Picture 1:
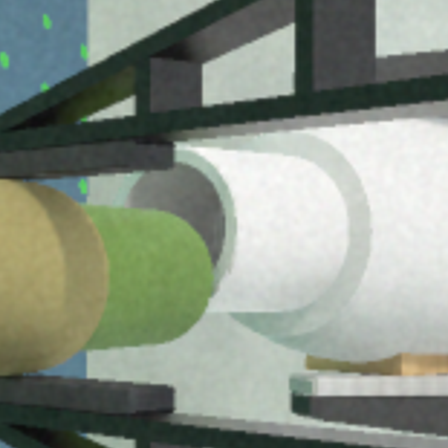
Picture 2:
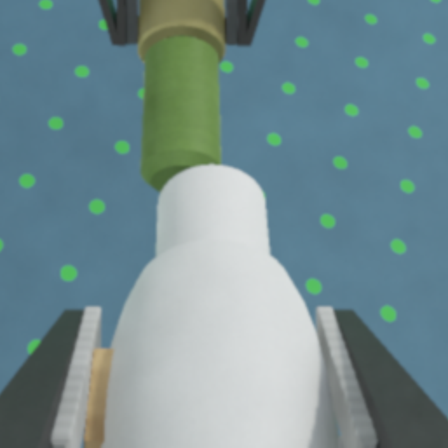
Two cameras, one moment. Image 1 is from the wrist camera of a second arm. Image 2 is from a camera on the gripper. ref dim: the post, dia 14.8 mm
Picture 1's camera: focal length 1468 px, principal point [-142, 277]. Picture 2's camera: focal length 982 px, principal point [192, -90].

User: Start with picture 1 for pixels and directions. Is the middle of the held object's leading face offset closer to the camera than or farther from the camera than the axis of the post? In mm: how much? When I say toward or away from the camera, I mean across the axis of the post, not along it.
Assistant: 0.5 mm farther

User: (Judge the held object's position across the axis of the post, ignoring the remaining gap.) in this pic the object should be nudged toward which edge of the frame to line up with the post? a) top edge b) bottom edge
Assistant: b

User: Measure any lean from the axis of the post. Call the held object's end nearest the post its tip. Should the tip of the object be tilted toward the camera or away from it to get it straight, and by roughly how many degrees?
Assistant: Toward the camera, 16.4°

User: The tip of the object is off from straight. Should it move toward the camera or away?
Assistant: toward
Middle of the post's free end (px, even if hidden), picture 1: [156, 277]
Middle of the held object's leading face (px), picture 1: [170, 229]
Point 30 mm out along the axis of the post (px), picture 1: [255, 277]
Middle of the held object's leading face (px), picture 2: [211, 205]
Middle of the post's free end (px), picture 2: [180, 181]
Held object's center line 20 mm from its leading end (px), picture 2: [213, 295]
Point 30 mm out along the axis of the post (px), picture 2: [179, 349]
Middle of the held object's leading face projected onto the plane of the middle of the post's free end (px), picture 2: [211, 182]
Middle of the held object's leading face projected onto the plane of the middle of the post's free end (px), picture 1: [154, 228]

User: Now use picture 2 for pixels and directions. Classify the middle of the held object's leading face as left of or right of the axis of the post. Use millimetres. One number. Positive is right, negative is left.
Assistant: +5.5

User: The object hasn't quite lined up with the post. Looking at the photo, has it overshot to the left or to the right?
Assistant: It has overshot to the right.
